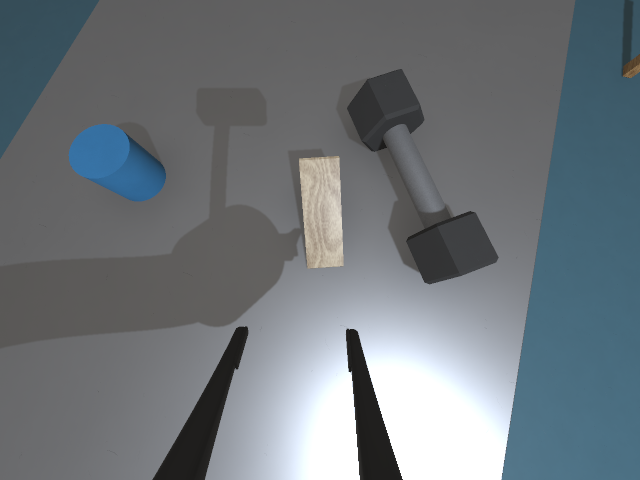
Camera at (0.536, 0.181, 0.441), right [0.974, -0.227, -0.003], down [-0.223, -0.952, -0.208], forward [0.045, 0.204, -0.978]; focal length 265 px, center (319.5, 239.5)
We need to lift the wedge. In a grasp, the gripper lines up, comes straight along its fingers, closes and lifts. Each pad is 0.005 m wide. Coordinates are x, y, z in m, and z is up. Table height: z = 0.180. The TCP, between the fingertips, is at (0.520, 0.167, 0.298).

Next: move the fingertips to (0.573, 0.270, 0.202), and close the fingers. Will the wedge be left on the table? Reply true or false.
true

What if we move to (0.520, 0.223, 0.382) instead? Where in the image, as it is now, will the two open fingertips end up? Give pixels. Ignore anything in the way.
(117, 138) and (321, 141)

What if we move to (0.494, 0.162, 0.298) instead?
(198, 351) and (298, 353)
